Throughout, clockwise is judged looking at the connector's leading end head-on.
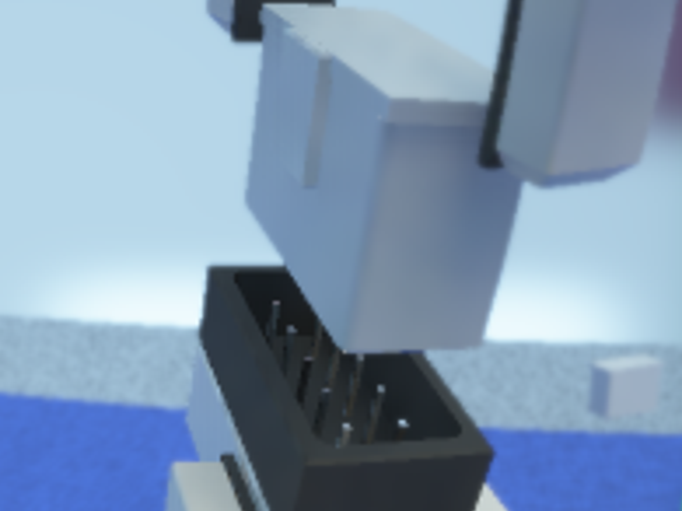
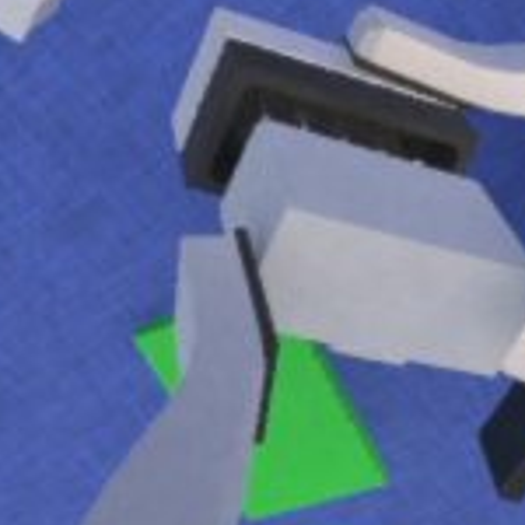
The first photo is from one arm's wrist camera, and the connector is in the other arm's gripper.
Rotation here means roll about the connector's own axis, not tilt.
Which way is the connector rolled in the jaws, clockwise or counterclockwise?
counterclockwise
